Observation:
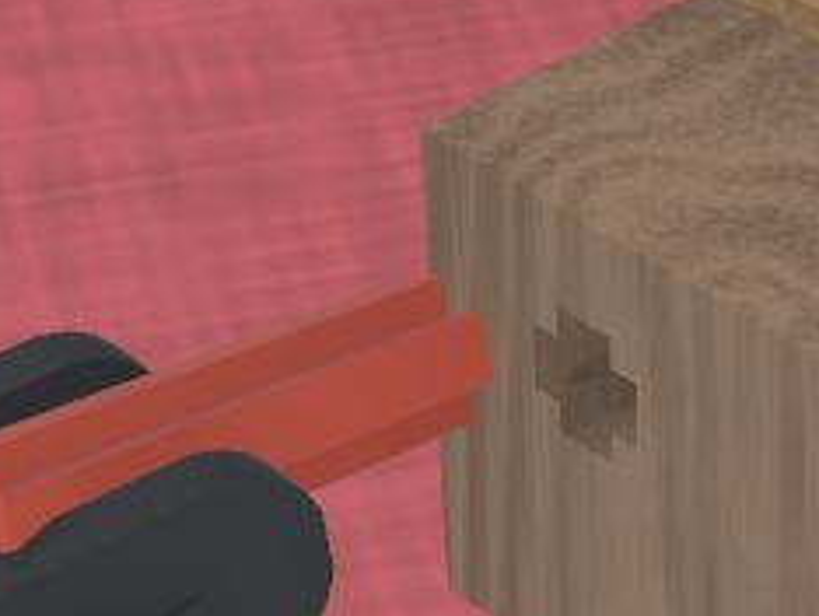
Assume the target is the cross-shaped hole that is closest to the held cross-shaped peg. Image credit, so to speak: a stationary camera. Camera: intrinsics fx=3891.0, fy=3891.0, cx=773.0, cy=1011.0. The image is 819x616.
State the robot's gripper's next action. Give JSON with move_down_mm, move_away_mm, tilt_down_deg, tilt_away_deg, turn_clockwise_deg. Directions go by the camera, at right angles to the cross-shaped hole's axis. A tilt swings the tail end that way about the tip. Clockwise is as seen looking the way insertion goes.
{"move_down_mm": 5.9, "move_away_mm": 6.3, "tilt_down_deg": 4, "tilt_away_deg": 16, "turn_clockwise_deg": 27}

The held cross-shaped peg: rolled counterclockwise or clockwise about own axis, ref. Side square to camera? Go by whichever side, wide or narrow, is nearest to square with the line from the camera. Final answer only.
Clockwise

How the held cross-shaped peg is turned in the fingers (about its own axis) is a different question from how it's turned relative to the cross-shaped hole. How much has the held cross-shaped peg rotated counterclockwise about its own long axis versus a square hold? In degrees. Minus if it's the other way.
29

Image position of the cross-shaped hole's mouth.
[585, 385]

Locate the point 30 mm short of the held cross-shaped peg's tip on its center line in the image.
[72, 496]

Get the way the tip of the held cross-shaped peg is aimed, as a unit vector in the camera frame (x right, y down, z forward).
[0.57, -0.38, 0.73]

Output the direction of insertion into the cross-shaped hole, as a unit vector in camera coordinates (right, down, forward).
[0.71, -0.48, 0.51]

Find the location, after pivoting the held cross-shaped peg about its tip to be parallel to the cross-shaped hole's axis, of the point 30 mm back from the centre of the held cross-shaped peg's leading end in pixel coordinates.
[16, 572]

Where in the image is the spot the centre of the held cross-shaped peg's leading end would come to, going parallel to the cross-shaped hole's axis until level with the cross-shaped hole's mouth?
[590, 270]
